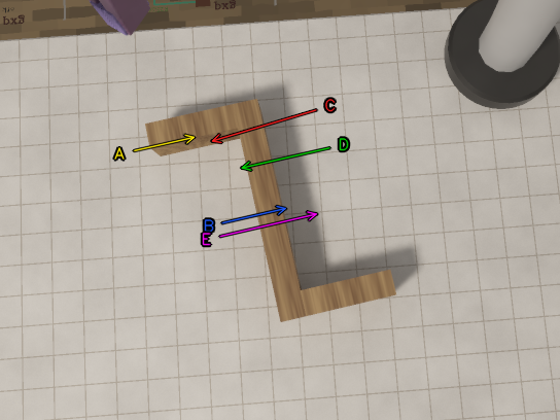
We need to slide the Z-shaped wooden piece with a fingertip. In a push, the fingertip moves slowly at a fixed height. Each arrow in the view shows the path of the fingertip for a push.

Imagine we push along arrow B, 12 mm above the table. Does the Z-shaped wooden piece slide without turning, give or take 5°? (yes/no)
yes

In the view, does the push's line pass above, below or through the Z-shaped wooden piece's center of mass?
Through it

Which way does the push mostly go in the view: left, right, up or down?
right

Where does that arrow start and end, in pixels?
From (222, 223) to (285, 208)
